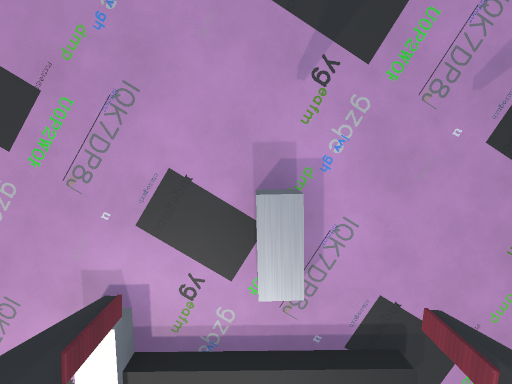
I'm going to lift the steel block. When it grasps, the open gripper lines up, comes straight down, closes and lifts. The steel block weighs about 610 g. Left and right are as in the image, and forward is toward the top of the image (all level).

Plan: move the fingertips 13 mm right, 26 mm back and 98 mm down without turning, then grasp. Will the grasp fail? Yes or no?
Yes

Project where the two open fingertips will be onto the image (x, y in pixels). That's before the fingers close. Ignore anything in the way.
[204, 271] and [358, 278]

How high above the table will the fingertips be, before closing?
35 mm

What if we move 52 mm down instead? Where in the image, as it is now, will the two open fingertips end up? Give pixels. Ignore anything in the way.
[165, 256] and [367, 266]

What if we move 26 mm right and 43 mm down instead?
[212, 262] and [426, 272]

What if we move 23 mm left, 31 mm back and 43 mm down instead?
[116, 323] and [327, 332]

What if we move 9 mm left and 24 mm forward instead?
[93, 239] and [402, 253]

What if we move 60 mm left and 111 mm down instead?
[104, 230] and [253, 237]
